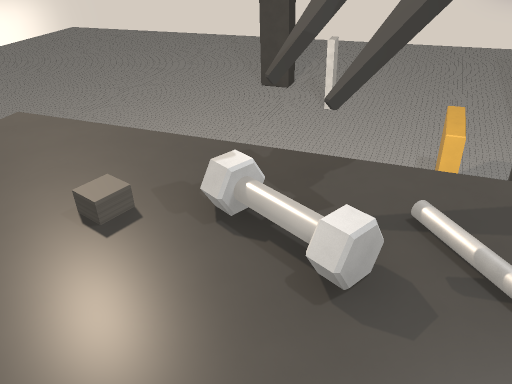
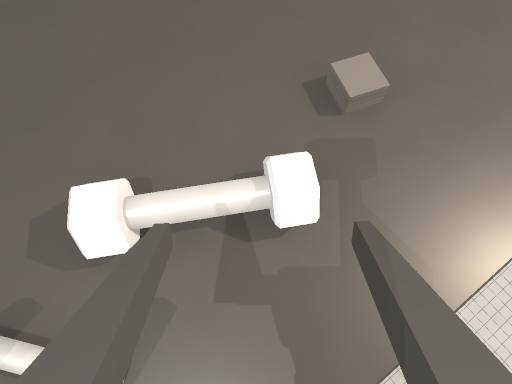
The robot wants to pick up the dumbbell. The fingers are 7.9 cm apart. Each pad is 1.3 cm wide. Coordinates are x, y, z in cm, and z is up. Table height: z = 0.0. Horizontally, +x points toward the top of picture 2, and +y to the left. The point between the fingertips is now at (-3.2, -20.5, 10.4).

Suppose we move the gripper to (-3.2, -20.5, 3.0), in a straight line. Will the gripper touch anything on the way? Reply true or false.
false

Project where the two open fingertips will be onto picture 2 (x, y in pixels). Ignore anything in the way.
(200, 265) and (323, 264)

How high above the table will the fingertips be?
3.0 cm
